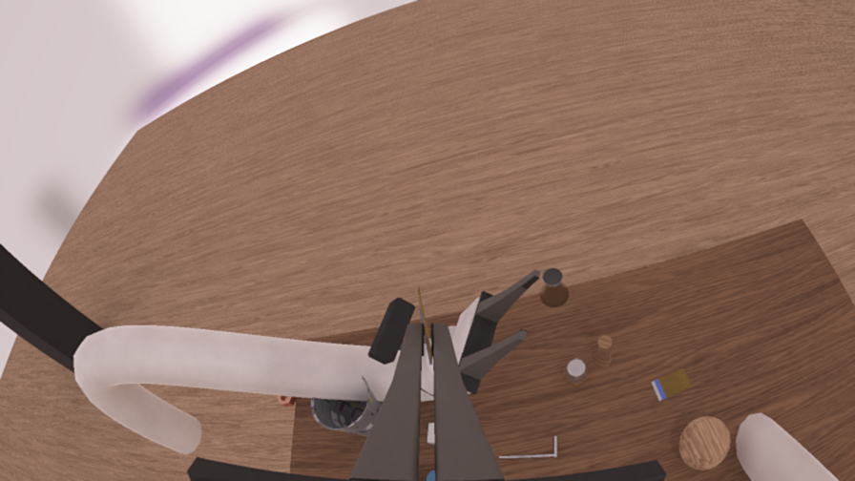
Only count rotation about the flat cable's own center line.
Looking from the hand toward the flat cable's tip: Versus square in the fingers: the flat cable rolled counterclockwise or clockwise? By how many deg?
counterclockwise, 11 degrees
